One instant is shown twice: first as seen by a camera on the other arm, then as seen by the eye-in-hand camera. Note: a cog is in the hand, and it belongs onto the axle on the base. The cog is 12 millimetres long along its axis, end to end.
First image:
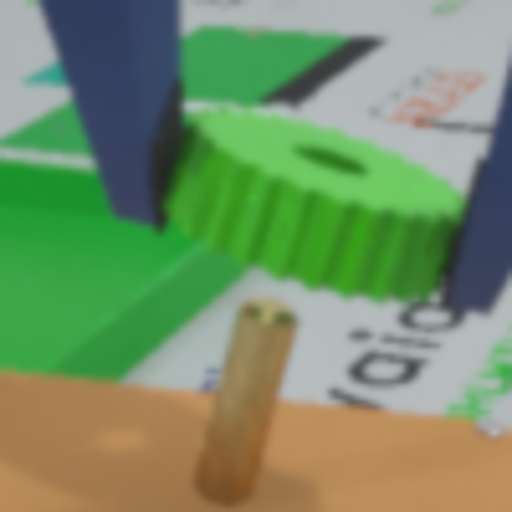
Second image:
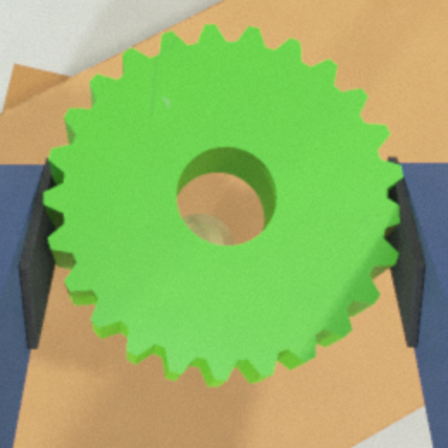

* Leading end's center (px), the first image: (304, 243)
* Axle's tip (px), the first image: (271, 304)
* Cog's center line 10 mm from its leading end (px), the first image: (327, 172)
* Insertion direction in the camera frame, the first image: [-0.27, 0.92, 0.29]
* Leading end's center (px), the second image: (218, 218)
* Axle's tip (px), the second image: (200, 245)
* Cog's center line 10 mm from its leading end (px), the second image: (225, 199)
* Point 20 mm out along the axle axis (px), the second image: (202, 211)
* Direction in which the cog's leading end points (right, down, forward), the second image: [-0.08, 0.23, 0.97]
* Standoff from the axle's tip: 9 mm
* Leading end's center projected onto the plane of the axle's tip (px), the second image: (216, 232)
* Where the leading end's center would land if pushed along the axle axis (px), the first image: (287, 305)

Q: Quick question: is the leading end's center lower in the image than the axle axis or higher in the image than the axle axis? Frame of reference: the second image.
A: Higher

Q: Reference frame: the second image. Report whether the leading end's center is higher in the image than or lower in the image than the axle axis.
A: Higher

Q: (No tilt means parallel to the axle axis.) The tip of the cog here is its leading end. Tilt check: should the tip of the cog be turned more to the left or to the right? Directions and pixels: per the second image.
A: right

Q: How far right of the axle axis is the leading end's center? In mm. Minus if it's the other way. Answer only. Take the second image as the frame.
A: +2

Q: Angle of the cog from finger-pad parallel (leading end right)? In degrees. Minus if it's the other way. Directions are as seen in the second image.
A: -5

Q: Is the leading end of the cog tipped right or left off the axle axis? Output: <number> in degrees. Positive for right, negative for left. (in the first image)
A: -3

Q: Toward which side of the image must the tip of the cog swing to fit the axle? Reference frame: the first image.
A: Right
